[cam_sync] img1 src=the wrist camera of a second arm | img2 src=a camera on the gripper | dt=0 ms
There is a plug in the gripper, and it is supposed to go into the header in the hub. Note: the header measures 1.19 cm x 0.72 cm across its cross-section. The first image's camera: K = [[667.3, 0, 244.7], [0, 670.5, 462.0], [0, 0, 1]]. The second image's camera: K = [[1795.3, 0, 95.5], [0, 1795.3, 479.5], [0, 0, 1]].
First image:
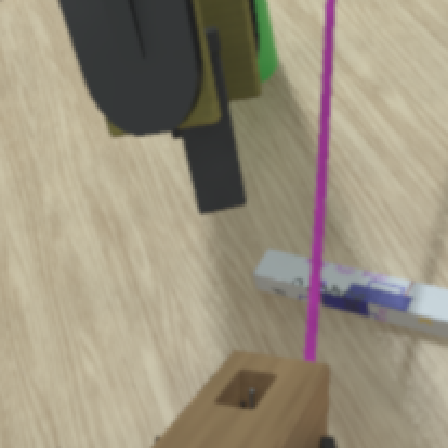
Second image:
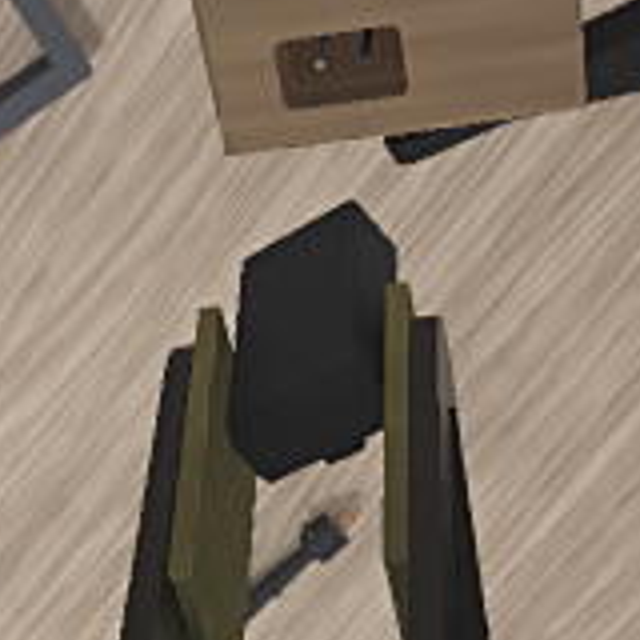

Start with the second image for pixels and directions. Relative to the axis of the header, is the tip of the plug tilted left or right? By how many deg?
left, 4°
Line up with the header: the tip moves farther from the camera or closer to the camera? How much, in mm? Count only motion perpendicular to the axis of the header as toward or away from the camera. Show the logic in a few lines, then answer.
The second image: tip at (318, 254), header at (340, 68)
The first image: tip at (222, 200), header at (246, 388)
Let g be the gap along the axis, d the offset away from the second image's camera, and s the offset to the right in the second image
s ≈ 1.0 mm
In the second image it looks 14.9 mm out along the axis: 0.43 g + 0.9 d - 0.01 s = 14.9
In the first image it looks 26.3 mm out along the axis: 0.86 g + 0.34 d - 0.38 s = 26.3
Solving: g = 30.2 mm, d = 2.2 mm
So: closer, 2.2 mm
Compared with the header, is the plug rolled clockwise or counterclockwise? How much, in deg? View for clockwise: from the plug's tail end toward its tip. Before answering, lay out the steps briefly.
Across its tip, its midline runs from (263, 285) to (376, 222)
Matched to the header, that would run from (250, 263) to (388, 244)
So it's rolled about 25° counterclockwise
So: counterclockwise, 25°
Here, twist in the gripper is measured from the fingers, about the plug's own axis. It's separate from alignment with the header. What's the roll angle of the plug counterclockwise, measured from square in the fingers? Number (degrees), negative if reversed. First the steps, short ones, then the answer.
Across its tip, its midline runs from (263, 285) to (376, 222)
Square in the fingers, that would run from (250, 263) to (388, 244)
So it's rolled about 25° counterclockwise
So: 25
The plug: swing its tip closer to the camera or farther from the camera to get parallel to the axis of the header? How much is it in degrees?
farther, 7°
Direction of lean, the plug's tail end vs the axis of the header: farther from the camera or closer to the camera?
farther
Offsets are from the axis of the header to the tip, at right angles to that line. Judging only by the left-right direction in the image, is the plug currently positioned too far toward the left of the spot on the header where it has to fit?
No
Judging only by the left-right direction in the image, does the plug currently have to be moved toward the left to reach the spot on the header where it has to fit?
Yes
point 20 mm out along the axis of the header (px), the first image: (240, 272)
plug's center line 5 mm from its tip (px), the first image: (214, 162)
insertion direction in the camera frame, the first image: [0.04, 0.80, 0.60]
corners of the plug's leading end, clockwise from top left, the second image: (238, 259), (352, 194), (400, 248), (287, 310)
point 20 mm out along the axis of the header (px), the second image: (321, 170)
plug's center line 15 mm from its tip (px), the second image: (312, 378)
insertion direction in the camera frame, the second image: [0.19, -0.61, 0.77]
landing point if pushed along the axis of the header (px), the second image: (348, 89)
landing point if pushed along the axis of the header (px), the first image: (233, 387)
